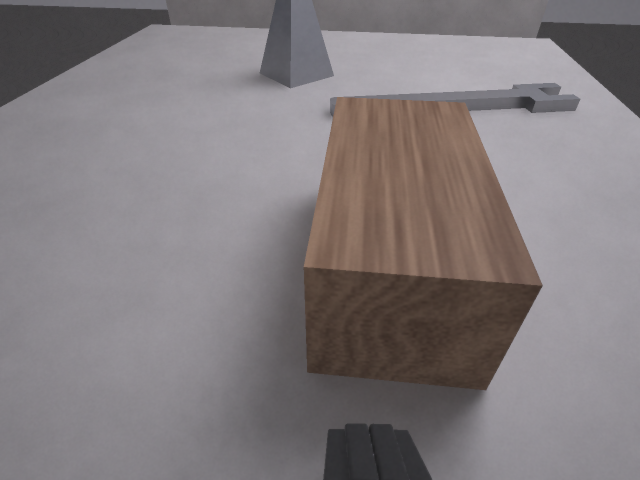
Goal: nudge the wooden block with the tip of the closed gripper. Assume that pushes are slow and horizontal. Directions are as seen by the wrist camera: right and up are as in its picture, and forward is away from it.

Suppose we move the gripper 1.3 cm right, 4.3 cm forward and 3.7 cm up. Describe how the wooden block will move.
It slides along with almost no turn.
